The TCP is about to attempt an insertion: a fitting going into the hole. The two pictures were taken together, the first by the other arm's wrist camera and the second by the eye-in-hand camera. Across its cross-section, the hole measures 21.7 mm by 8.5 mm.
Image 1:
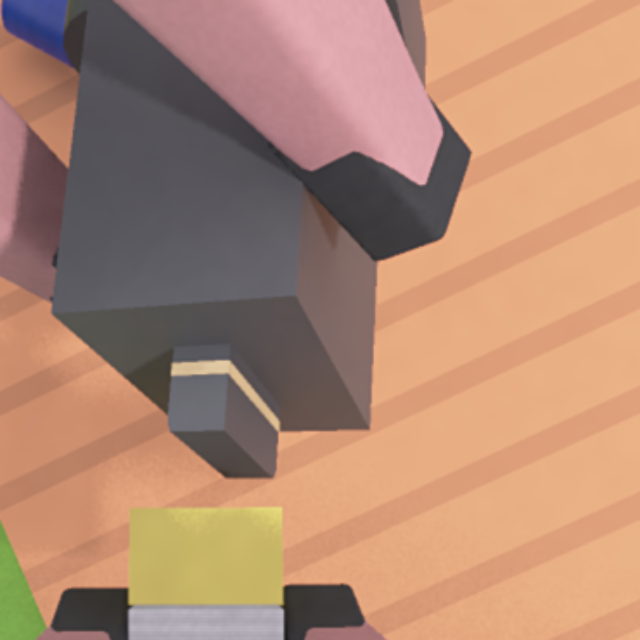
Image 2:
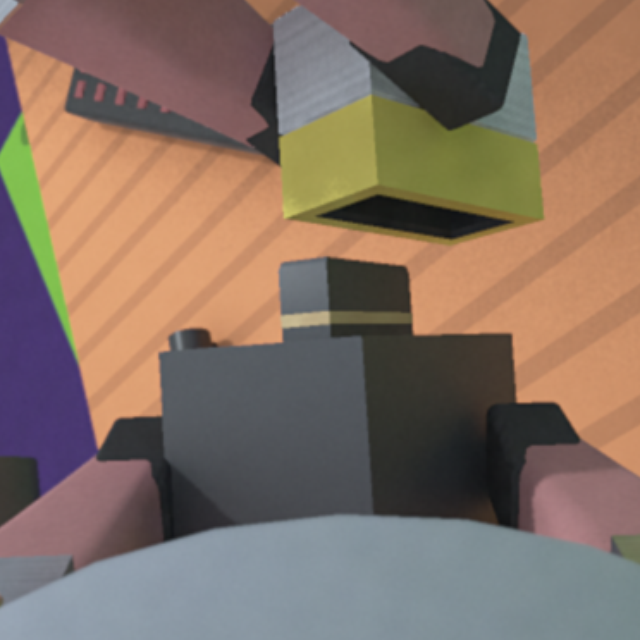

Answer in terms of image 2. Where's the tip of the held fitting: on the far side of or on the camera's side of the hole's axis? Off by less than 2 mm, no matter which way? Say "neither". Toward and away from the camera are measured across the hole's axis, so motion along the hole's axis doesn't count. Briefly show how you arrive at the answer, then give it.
Image 2: leading end at (347, 264), hole at (418, 219)
Image 1: leading end at (225, 456), hole at (209, 525)
Let g be the gap along the axis, d the offset away from image 2's camera, and s the offset to the right in image 2
s ≈ -8.4 mm
In image 2 it looks 4.2 mm out along the axis: 0.97 g + 0.25 d + 0.01 s = 4.2
In image 1 it looks 1.6 mm across the axis (right is positive): 0.72 d - 0.7 s = 1.6
Solving: g = 5.9 mm, d = -5.9 mm
Answer: Camera's side

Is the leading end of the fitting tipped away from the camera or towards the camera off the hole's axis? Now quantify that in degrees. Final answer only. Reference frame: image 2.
6° towards

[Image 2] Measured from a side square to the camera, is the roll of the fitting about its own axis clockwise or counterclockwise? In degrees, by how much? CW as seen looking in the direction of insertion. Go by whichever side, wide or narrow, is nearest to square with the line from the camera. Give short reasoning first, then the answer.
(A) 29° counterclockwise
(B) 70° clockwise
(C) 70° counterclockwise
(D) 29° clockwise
Across its leading end, its midline runs from (326, 266) to (369, 261)
Square to the camera, that would run from (322, 265) to (372, 262)
So it's rolled about 29° counterclockwise
Answer: A

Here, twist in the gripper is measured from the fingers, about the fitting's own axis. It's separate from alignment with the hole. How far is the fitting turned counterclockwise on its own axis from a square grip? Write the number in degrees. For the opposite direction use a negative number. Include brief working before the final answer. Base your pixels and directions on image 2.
Across its leading end, its midline runs from (326, 266) to (369, 261)
Square in the fingers, that would run from (322, 265) to (372, 262)
So it's rolled about 31° counterclockwise
Answer: 31

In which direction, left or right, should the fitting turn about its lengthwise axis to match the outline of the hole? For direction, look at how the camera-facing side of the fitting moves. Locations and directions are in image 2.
Left

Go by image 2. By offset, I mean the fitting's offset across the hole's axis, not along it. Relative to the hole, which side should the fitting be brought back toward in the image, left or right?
Right

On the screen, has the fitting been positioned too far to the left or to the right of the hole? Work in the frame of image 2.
It has been positioned too far to the left.

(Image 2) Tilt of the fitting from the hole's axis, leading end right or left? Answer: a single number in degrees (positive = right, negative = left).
0

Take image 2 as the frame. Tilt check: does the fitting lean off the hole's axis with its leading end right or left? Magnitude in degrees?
0°

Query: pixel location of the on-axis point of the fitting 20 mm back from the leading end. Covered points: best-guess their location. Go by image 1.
(239, 279)

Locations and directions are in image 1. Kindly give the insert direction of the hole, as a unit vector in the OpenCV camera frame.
[0.00, 0.99, -0.14]

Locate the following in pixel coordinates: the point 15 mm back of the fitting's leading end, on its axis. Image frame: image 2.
(356, 399)

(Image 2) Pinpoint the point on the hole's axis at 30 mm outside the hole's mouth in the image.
(437, 478)

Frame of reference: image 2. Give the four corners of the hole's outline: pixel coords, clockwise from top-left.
(325, 215), (377, 197), (505, 222), (452, 237)

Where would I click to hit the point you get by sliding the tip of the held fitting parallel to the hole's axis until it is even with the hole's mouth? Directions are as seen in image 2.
(344, 211)

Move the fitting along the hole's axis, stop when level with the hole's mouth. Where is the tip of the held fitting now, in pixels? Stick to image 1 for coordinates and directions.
(225, 513)

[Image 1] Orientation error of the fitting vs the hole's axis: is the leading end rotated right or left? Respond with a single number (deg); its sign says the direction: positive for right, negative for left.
-5
